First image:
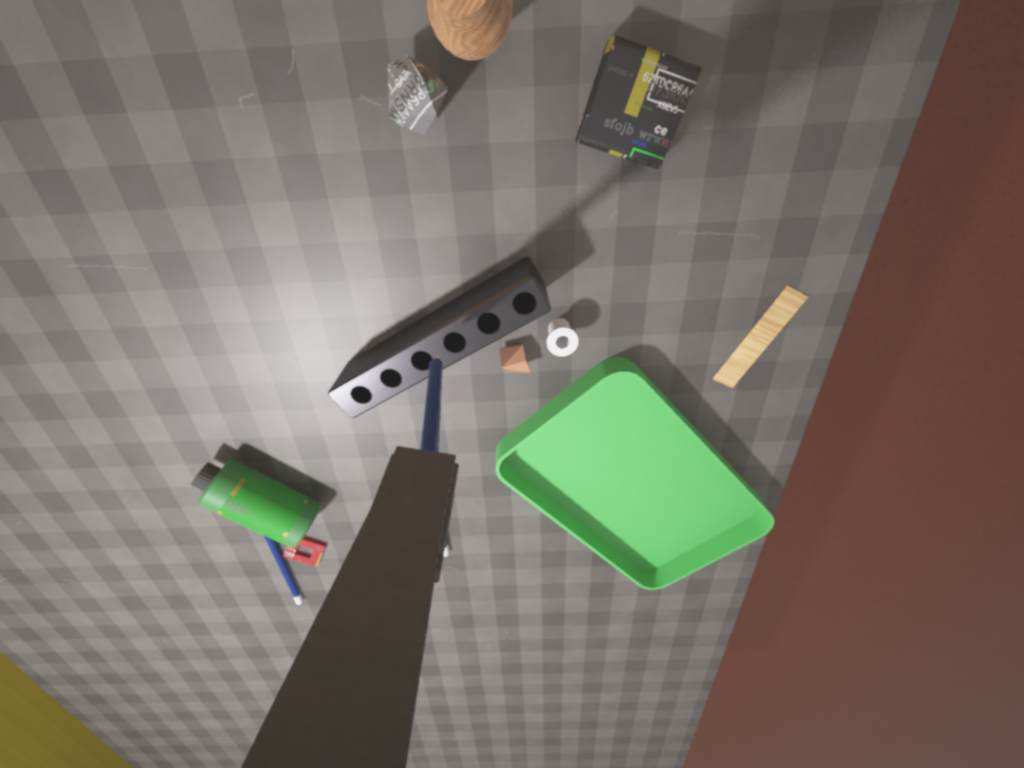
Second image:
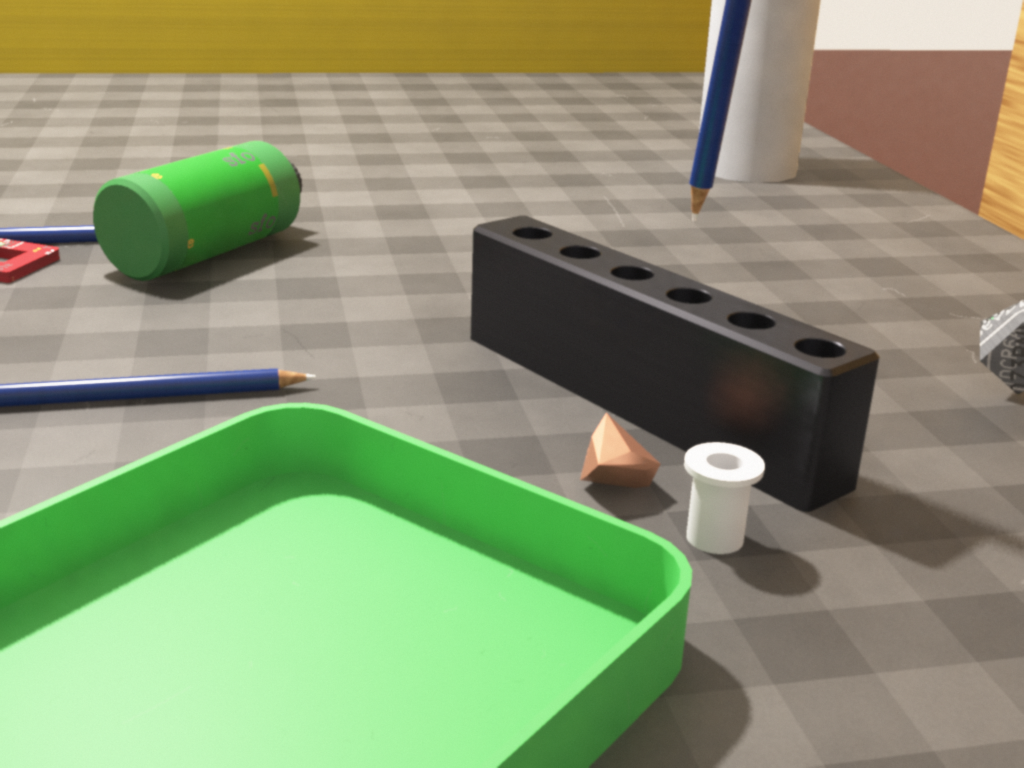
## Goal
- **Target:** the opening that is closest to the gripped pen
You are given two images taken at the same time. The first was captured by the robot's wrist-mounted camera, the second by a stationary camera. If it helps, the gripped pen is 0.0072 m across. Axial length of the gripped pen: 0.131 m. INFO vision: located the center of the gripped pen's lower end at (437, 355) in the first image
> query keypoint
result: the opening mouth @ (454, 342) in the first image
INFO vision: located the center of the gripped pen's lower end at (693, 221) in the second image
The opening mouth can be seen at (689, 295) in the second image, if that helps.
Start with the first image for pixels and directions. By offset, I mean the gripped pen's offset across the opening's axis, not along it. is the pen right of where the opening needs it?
no
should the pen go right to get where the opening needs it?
yes
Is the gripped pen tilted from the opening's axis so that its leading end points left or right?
left
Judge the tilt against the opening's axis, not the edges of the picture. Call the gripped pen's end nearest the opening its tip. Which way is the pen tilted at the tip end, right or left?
Left
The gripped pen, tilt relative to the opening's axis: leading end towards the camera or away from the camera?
away
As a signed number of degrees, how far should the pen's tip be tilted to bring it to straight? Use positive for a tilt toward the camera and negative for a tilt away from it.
+5°
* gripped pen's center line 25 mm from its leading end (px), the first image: (435, 374)
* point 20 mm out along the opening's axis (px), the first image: (451, 357)
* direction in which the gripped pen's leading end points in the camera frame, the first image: [-0.10, -0.46, 0.88]
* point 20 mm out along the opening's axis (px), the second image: (695, 232)
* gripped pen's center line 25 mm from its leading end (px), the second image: (709, 143)
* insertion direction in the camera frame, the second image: [-0.04, 0.91, 0.42]
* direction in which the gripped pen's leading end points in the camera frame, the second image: [-0.11, 0.86, 0.50]
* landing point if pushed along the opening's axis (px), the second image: (686, 286)
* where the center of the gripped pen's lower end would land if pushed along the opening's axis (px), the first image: (441, 340)
